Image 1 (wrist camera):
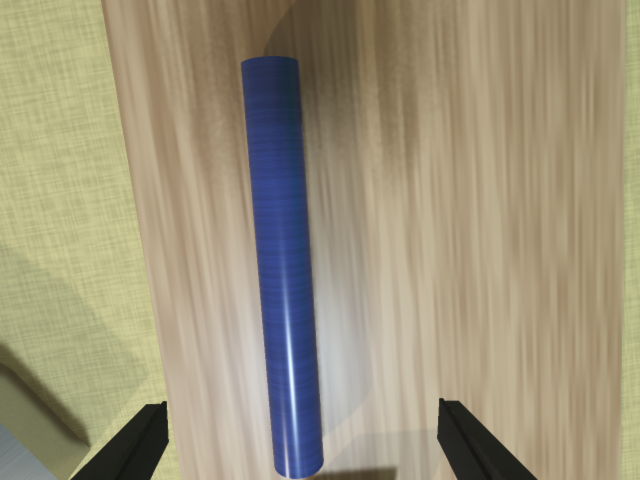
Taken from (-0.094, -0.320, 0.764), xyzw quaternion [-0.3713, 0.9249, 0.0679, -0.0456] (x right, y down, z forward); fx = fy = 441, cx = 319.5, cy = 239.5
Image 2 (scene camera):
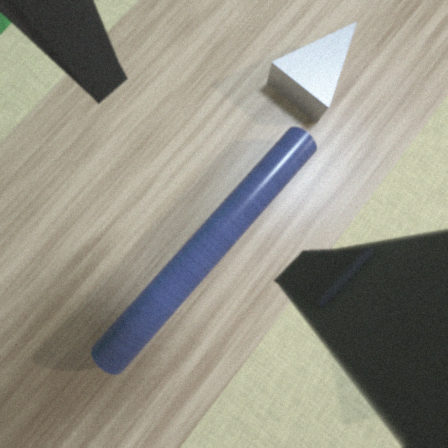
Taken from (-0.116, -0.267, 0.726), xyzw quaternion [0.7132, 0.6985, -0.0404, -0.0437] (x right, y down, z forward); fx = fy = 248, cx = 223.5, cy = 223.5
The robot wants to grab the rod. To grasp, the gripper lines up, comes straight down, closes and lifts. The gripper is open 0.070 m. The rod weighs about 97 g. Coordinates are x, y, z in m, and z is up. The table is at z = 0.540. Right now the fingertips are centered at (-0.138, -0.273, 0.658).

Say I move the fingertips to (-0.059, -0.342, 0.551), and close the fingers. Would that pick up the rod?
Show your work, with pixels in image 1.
Open fingertips: (206, 79) and (358, 81)
Their height above the table: 0.011 m
Way in: clear.
The fingers overlap it by 0.015 m from their tips.
Width at the pads: 0.026 m
Once gripped, the pads press on it head-on.
Weight: about 97 g
Center of mass: (285, 277), 0.093 m horizontally from the middle of where it's gripped
The pads can hold that.
Answer: Yes.

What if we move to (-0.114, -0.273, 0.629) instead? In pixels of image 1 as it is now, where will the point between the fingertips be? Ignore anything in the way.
(249, 320)

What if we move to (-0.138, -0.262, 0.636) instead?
(280, 404)

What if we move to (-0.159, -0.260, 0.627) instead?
(322, 432)

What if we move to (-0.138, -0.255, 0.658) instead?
(255, 467)
